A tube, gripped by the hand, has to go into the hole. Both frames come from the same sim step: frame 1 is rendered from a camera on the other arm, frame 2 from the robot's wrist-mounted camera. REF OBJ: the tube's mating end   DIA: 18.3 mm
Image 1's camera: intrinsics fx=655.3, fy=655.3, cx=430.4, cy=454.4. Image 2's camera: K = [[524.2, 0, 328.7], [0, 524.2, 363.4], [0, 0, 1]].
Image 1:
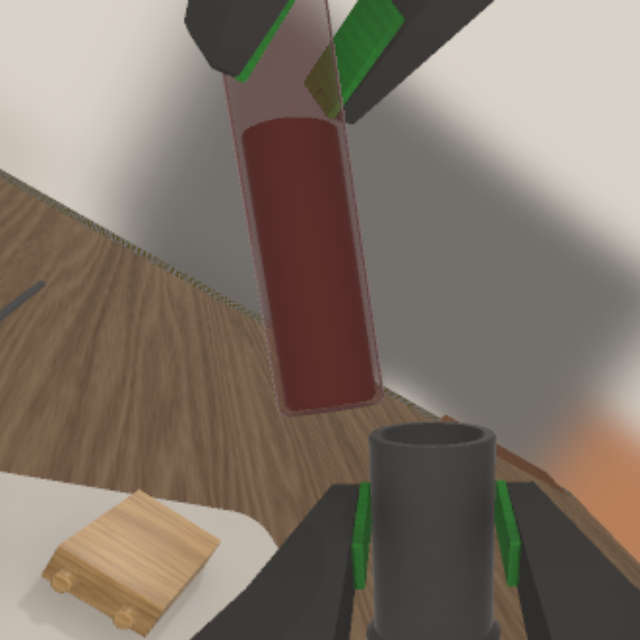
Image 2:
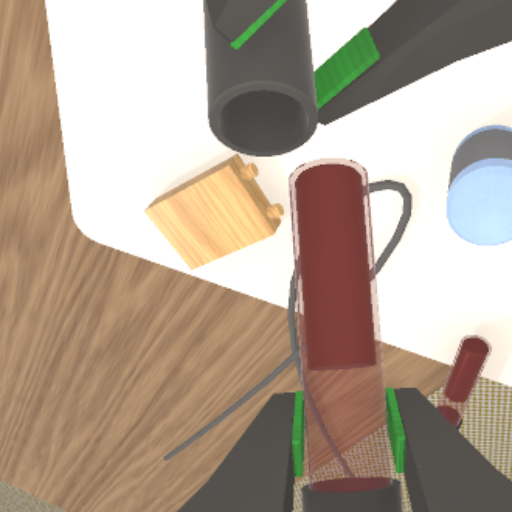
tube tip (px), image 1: x=332, y=409
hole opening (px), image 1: x=432, y=433
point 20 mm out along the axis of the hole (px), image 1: x=431, y=320
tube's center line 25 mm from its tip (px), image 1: x=309, y=260
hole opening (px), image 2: x=264, y=123
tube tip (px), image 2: x=327, y=174
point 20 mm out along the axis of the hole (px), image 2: x=270, y=209
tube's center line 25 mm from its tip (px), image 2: x=335, y=280
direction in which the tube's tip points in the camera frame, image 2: [-0.07, -0.99, 0.07]
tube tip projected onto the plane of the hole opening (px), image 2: x=325, y=154
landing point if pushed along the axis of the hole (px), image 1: x=334, y=439
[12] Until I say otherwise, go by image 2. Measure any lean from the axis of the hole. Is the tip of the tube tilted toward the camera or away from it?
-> toward
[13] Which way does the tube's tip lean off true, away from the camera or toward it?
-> Toward
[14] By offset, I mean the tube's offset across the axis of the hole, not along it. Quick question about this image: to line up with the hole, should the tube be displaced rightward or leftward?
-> It should be displaced leftward.
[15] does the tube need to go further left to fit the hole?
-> yes
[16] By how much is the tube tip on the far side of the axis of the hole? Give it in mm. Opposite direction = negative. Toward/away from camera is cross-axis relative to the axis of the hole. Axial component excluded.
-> 11.9
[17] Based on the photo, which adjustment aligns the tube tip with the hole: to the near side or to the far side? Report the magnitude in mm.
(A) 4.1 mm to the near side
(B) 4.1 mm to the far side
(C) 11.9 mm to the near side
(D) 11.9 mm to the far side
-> C
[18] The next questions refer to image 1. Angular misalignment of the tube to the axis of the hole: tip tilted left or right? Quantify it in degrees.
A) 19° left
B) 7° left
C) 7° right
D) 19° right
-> C
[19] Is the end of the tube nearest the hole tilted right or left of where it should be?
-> right
